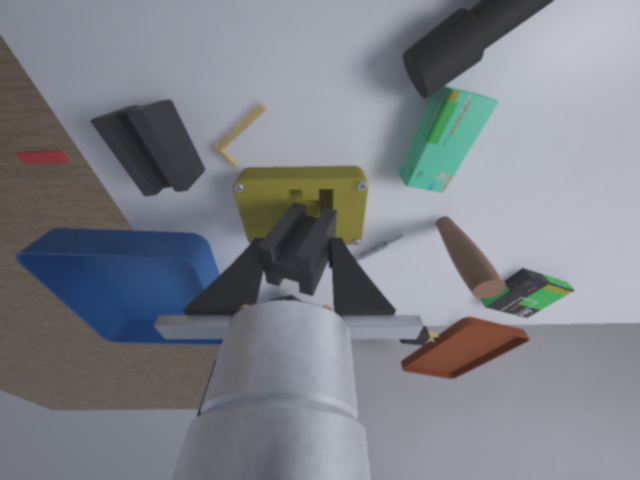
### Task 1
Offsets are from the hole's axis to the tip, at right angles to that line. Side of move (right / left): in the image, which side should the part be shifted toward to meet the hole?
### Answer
Left

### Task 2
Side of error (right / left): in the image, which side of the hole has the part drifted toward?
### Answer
Right

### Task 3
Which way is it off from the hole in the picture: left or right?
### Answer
Right

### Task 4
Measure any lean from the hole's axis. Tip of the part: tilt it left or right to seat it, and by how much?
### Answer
Left by 19°

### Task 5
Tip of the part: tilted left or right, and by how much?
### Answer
Right by 19°

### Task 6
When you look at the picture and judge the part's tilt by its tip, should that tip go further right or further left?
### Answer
The tip should go further left.

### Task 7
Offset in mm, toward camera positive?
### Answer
-6 mm
